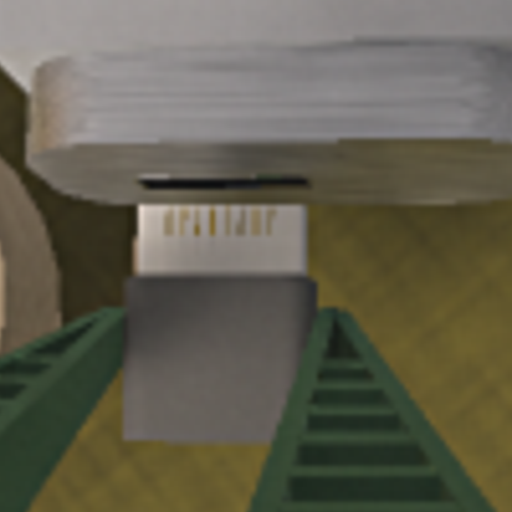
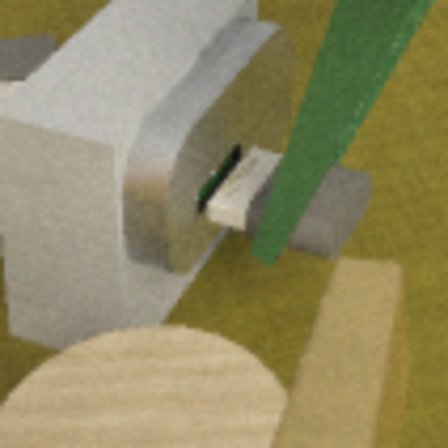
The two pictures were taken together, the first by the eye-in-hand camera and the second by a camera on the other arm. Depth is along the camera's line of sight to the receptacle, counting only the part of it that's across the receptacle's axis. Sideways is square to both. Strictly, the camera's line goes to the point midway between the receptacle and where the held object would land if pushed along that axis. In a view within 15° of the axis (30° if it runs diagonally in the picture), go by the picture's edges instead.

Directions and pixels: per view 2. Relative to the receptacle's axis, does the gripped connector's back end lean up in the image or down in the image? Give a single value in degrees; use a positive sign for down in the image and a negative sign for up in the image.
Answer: 1
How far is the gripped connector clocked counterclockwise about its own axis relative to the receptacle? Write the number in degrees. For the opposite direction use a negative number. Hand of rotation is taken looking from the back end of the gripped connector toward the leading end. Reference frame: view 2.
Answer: 0
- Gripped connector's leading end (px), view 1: (223, 207)
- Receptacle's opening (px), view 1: (224, 183)
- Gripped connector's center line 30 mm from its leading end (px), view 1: (218, 440)
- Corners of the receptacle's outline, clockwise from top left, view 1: (135, 178), (308, 176), (312, 187), (146, 189)
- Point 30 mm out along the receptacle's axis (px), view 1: (220, 414)
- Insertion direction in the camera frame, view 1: [0.00, -0.98, 0.20]
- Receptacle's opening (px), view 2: (218, 179)
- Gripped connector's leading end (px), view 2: (231, 182)
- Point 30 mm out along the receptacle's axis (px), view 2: (338, 211)
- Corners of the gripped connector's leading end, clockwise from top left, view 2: (252, 145), (252, 165), (209, 222), (208, 201)
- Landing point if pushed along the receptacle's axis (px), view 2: (218, 179)
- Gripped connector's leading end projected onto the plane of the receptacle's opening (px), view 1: (224, 183)
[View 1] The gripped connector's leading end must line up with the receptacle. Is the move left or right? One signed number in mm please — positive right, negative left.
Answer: 0.1
